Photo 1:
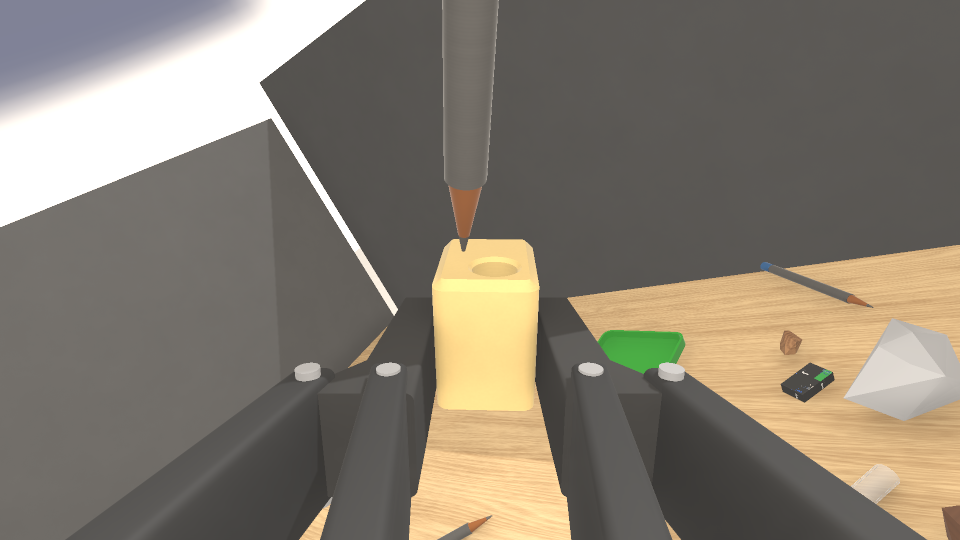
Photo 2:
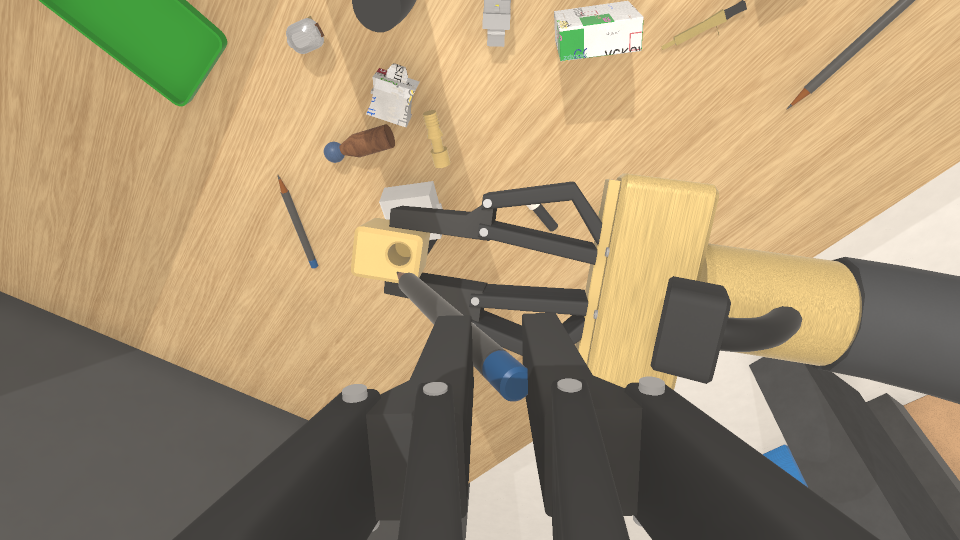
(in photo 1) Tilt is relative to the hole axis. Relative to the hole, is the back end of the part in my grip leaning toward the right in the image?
Yes

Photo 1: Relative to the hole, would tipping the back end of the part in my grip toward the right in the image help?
No

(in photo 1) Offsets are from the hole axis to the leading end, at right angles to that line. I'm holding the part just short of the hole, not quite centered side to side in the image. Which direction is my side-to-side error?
Leftward.

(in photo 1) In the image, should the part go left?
No

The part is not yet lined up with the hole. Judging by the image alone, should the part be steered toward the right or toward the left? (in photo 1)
Toward the right

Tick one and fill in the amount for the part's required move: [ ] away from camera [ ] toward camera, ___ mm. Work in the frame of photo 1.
Away from camera, 0.8 mm

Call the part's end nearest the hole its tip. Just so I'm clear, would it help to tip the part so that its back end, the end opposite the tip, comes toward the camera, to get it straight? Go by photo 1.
No
